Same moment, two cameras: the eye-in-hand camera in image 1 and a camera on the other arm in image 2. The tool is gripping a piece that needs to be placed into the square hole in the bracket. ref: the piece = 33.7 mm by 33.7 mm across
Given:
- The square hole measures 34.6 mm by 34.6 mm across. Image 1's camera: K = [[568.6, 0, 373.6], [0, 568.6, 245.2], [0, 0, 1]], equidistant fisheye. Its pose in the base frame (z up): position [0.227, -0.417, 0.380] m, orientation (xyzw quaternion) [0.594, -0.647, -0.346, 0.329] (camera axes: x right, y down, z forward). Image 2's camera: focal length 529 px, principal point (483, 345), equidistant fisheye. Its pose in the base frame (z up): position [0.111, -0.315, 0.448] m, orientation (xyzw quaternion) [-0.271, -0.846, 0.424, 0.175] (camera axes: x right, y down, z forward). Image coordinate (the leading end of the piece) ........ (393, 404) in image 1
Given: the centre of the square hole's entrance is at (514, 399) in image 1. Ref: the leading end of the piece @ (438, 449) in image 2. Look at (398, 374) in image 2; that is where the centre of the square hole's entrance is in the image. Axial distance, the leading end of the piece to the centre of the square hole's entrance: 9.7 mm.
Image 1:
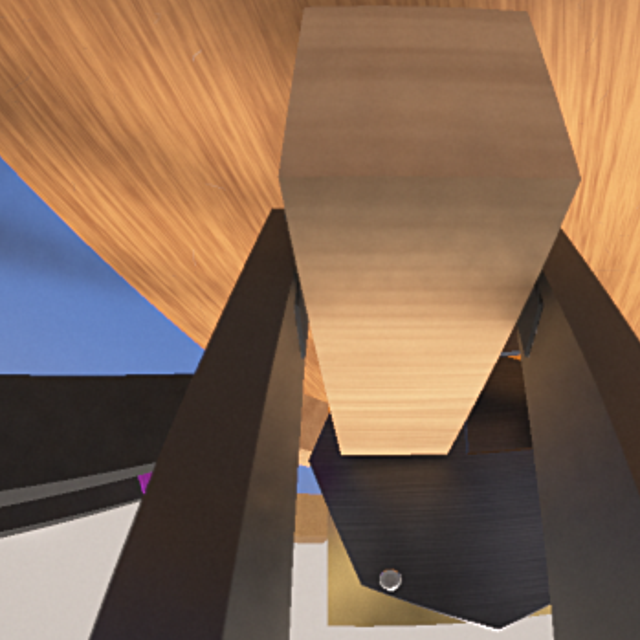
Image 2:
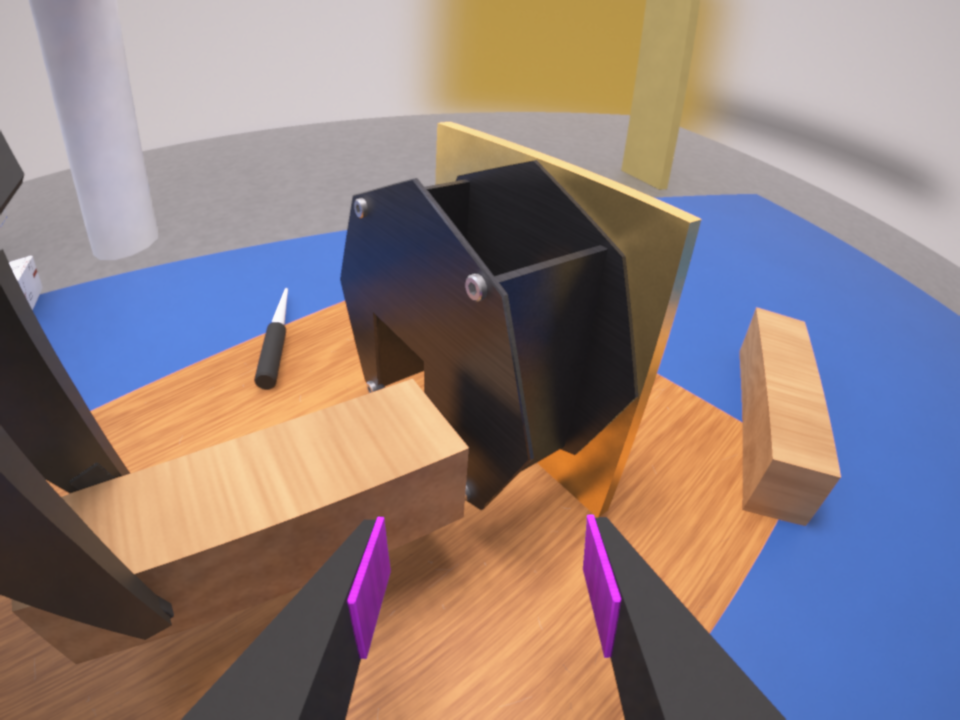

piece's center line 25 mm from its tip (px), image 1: (396, 379)
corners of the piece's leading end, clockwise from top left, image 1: (343, 357), (442, 357), (447, 453), (341, 454)
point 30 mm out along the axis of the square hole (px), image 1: (529, 370)
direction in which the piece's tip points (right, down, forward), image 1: [0.00, 0.55, 0.83]
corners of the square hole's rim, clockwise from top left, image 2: (374, 315), (422, 361), (422, 434), (378, 385)
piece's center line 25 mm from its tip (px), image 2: (366, 477)
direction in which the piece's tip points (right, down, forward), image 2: [0.84, -0.28, 0.47]
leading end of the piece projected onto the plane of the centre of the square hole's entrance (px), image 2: (462, 437)
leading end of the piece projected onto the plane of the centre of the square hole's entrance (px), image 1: (395, 412)
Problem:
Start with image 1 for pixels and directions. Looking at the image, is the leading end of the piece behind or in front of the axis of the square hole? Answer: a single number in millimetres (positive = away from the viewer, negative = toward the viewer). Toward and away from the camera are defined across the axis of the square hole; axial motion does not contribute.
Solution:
-12.2
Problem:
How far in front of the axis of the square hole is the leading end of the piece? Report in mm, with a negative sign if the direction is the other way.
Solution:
+12.2
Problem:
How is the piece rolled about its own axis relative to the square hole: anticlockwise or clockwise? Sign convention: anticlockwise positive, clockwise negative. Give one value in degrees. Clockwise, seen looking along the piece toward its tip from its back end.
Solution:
-1
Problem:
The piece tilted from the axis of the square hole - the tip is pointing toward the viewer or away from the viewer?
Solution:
toward
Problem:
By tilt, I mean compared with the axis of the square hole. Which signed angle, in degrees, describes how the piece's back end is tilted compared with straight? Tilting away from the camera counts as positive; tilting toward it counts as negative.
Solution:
+2°
